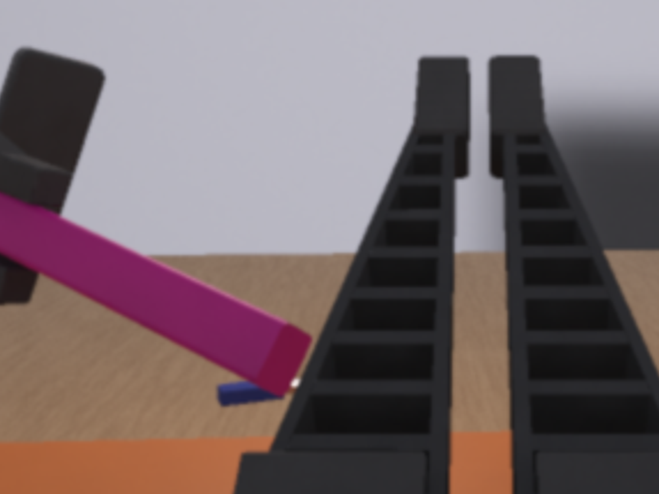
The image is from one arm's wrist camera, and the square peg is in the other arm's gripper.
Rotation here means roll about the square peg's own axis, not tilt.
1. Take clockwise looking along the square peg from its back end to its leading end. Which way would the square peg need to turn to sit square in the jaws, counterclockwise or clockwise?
Clockwise
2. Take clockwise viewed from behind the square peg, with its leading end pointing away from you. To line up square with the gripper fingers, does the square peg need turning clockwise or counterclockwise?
Clockwise
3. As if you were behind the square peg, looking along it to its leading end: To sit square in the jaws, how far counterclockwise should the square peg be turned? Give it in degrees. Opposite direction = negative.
-18
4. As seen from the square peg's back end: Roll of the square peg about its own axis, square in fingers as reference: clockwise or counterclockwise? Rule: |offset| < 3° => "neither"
Counterclockwise
